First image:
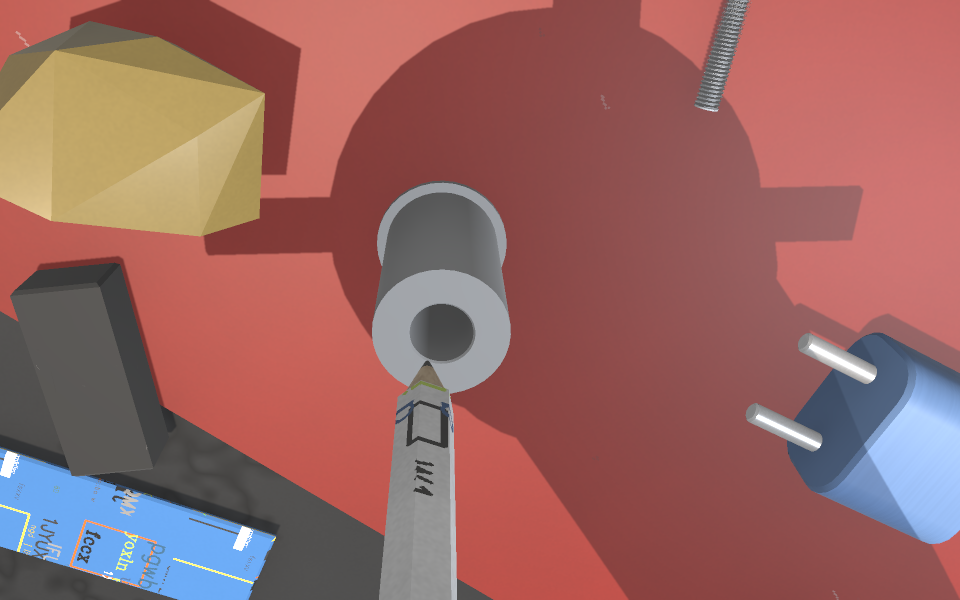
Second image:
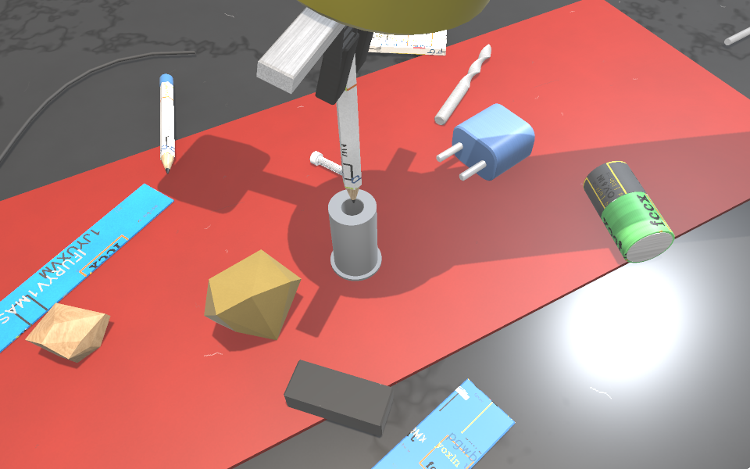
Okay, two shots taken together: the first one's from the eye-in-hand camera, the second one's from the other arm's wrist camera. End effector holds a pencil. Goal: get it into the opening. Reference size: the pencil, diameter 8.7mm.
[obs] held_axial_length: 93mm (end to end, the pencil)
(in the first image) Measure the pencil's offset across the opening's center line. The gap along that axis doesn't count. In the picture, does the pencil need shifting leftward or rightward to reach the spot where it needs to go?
It needs shifting rightward.
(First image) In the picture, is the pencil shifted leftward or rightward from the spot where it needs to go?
It's shifted leftward.
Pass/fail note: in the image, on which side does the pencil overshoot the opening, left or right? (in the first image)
Left
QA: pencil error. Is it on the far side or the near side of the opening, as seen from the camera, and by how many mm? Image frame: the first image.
Far side, 2 mm
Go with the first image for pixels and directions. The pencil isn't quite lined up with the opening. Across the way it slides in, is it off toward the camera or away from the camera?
away
